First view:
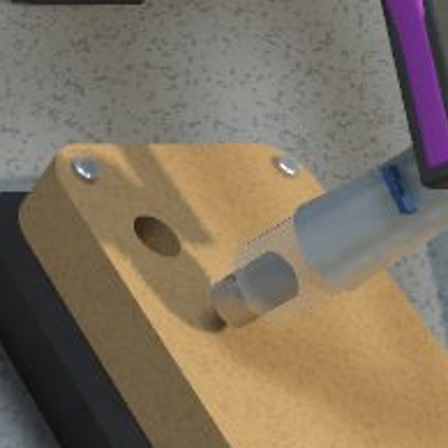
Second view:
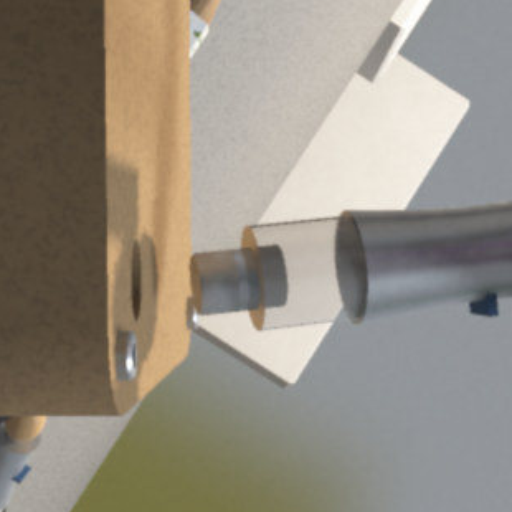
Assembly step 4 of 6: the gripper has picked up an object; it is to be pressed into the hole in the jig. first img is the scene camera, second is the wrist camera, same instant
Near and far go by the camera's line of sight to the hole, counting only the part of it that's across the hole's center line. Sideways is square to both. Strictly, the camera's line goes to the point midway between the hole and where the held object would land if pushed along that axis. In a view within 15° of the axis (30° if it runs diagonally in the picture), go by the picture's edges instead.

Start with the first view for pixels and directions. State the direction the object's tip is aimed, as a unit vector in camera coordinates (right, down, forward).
[-0.63, 0.50, 0.60]

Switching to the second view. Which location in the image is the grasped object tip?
x=195, y=284

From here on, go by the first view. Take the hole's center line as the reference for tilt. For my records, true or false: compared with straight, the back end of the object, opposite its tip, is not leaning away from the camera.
True

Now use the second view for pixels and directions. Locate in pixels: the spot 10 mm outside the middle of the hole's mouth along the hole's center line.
x=243, y=280

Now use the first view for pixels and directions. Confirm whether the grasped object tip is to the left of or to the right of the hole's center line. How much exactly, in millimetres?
13 mm right

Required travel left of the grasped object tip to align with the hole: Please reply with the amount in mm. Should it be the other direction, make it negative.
+13

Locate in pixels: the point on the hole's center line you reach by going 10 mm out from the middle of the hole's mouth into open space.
x=196, y=186

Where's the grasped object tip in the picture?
x=228, y=305

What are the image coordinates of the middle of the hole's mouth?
x=157, y=236

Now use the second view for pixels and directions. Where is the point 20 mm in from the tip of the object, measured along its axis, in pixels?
x=376, y=264

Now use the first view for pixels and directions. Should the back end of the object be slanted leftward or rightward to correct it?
It should be slanted leftward.

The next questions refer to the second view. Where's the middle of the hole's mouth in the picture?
x=136, y=280

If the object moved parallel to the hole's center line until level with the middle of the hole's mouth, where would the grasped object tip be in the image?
x=156, y=284

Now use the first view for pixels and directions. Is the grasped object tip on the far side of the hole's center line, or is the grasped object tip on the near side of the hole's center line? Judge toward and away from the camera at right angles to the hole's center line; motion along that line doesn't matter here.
Near side

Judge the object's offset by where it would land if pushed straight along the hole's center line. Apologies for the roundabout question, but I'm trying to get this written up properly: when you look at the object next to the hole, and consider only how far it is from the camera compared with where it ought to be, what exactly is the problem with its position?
It's too close to the camera

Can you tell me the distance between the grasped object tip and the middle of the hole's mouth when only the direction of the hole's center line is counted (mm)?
4

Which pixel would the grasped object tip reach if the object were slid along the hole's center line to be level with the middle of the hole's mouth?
x=211, y=325
